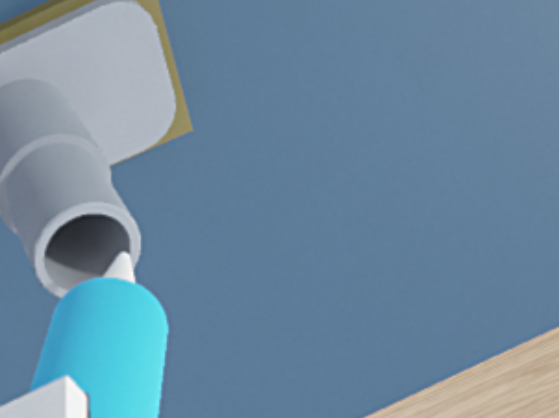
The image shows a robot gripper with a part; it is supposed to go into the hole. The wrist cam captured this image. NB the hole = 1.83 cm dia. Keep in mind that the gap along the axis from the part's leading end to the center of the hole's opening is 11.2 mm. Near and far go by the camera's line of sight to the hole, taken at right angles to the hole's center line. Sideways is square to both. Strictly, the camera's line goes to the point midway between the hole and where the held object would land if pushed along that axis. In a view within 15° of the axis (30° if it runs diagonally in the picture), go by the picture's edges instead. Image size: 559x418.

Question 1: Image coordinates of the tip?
(123, 258)
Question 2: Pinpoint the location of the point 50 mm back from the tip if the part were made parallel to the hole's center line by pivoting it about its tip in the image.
(209, 407)
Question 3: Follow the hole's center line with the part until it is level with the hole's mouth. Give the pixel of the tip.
(108, 232)
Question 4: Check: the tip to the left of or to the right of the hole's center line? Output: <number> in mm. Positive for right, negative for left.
5.8
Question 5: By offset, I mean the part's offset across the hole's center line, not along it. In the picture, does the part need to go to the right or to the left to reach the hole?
It needs to go to the left.
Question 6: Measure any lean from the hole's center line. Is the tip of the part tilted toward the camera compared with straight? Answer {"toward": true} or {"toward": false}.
{"toward": false}
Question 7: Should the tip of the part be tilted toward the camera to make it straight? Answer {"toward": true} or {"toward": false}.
{"toward": true}
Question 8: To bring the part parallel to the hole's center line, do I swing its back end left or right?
right
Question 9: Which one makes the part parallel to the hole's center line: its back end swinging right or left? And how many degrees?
right, 16 degrees
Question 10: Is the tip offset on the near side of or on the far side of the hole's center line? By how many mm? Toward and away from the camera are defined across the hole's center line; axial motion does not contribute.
near side, 2.1 mm
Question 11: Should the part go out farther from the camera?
Yes
